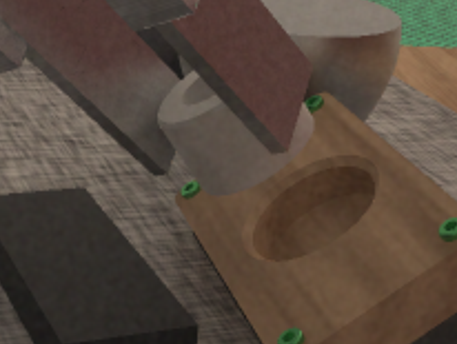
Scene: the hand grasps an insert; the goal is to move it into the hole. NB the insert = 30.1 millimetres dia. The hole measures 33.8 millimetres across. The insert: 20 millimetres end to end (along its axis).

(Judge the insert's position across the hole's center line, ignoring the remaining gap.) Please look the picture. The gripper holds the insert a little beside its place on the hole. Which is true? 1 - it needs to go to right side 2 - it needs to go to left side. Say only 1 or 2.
1

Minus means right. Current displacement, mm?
3.8 mm

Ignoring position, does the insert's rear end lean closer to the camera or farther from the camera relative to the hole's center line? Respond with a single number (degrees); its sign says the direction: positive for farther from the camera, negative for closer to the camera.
3.9

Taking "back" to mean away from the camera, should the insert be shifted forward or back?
back

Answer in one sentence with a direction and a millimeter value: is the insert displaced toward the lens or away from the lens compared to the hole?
It is displaced 4.0 mm toward the lens.

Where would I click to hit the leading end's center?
x=256, y=152

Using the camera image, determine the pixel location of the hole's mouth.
x=308, y=206

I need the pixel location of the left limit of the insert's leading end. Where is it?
x=202, y=188

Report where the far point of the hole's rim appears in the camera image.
x=290, y=178

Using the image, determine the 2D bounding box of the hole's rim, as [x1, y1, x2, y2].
[248, 160, 371, 255]

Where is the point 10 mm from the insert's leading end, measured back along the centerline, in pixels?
x=234, y=118

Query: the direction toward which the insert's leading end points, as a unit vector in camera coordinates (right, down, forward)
[0.51, 0.68, 0.52]

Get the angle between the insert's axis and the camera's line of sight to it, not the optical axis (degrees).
66.6°

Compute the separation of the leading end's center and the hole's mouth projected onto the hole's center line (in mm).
22.2 mm

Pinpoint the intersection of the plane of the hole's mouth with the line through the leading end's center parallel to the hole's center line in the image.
x=300, y=222
